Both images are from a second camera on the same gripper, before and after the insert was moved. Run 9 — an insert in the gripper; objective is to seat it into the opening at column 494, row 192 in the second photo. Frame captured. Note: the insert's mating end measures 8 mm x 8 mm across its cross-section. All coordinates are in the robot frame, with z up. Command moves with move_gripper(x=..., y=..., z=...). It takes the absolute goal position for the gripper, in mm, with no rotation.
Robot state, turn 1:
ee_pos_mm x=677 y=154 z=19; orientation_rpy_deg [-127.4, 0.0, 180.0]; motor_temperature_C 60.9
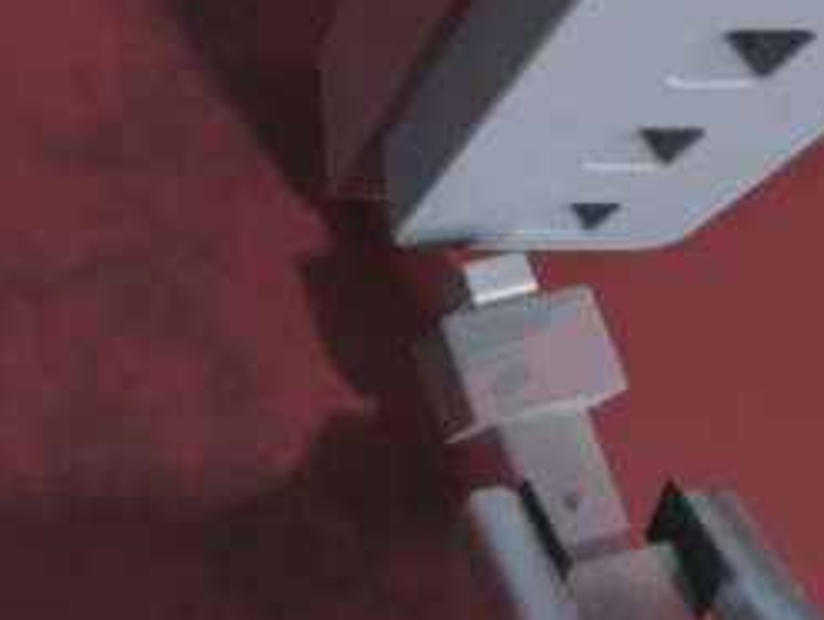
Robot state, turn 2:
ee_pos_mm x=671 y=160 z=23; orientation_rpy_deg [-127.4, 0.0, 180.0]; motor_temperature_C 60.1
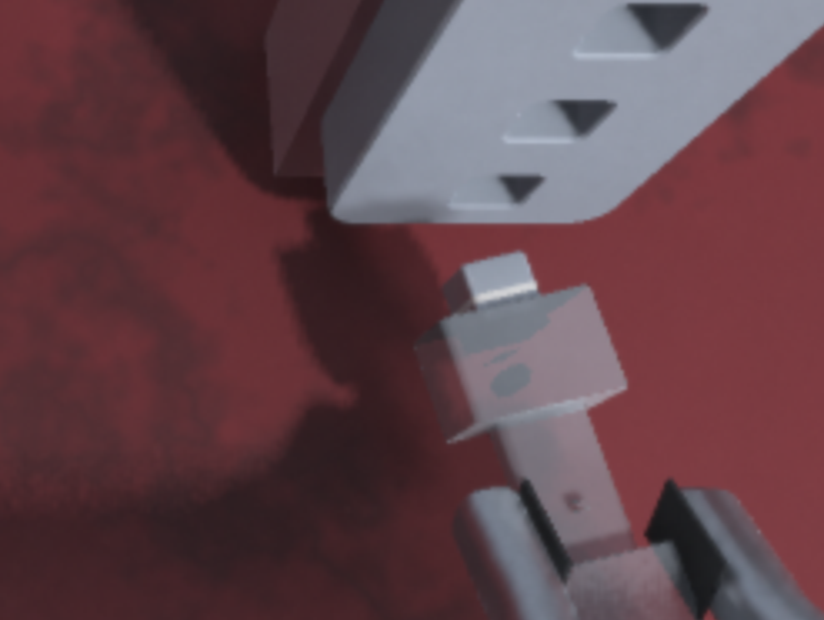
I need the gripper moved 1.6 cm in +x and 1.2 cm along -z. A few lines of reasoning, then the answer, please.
Now at x=671 y=160 z=23
Move by x=16 y=0 z=-12
x: 671 + 16 = 687
y: 160 + 0 = 160
z: 23 - 12 = 11
=> move_gripper(x=687, y=160, z=11)

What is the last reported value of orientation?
[-127.4, 0.0, 180.0]
